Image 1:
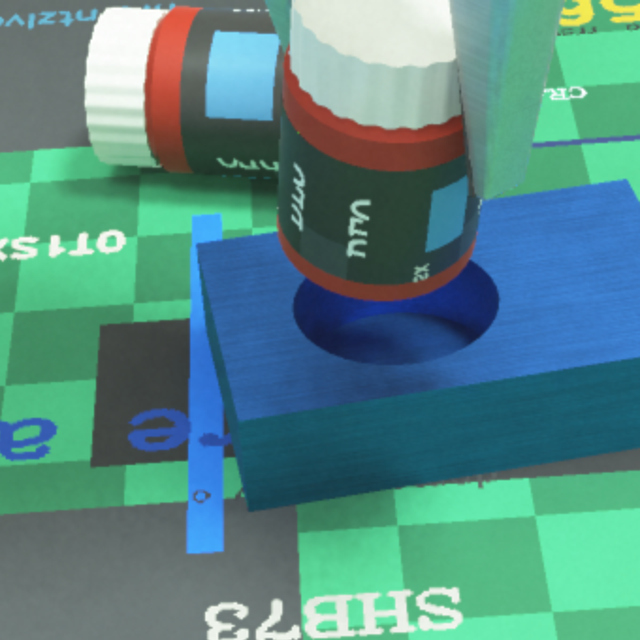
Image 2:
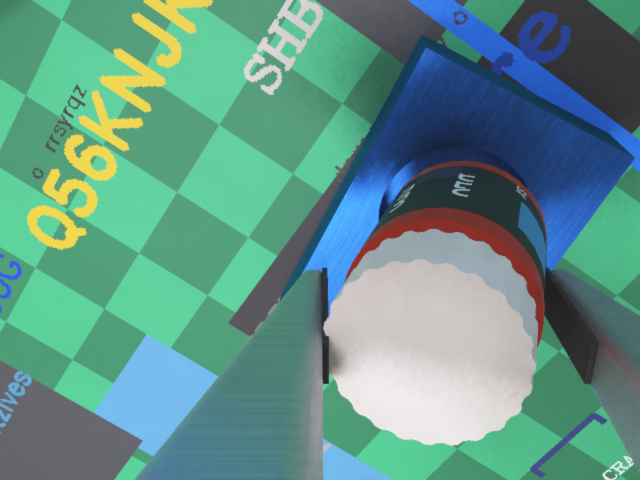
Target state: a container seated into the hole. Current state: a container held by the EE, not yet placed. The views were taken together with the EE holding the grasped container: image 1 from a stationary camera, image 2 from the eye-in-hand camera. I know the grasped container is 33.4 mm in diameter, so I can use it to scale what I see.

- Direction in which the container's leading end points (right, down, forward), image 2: [0.31, -0.37, 0.88]
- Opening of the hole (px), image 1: [395, 302]

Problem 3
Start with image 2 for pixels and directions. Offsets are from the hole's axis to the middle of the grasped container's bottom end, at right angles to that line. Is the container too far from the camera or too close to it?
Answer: Too close to the camera, by 2.8 mm.

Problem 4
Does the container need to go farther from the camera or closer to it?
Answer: Farther from the camera, by 2.8 mm.
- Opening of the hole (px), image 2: [454, 220]
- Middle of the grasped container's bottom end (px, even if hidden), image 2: [464, 233]
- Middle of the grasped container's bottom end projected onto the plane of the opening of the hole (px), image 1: [379, 307]
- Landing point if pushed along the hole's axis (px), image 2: [458, 208]
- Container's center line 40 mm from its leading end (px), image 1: [393, 51]

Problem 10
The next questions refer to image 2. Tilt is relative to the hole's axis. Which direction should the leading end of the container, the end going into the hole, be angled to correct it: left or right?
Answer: left

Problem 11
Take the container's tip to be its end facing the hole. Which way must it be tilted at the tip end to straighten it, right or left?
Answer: left
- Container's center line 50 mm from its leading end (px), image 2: [424, 355]
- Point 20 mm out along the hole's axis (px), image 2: [463, 257]

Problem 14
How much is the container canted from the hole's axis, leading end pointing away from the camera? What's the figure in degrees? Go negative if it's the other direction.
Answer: +5

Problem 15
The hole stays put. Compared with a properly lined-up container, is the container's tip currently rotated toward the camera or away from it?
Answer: The tip is rotated 5° away from the camera.
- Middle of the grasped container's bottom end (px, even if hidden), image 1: [375, 236]

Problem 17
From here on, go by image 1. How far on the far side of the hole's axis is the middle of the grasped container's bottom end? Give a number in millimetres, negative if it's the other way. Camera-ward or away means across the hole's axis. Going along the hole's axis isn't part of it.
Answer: -1.3
